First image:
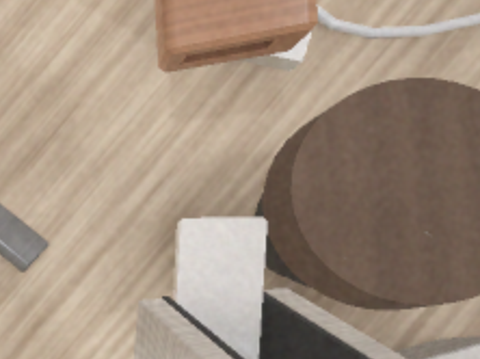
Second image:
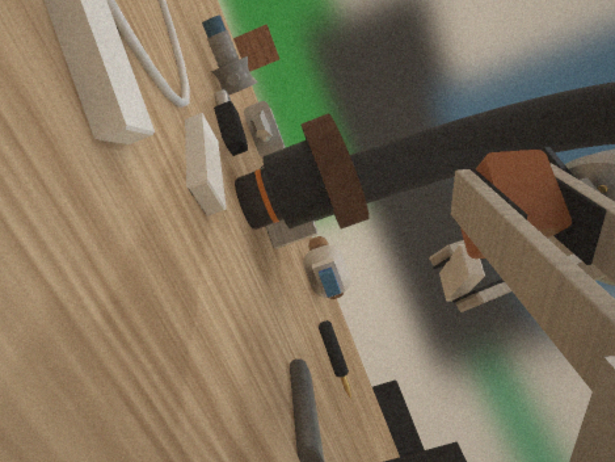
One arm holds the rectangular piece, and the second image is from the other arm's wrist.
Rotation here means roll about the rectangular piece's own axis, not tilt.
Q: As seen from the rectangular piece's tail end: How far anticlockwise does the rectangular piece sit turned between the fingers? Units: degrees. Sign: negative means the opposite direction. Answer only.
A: 19
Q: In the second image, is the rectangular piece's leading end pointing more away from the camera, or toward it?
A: toward
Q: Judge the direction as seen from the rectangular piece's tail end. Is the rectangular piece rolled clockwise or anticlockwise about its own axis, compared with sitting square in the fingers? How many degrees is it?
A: 19 deg anticlockwise
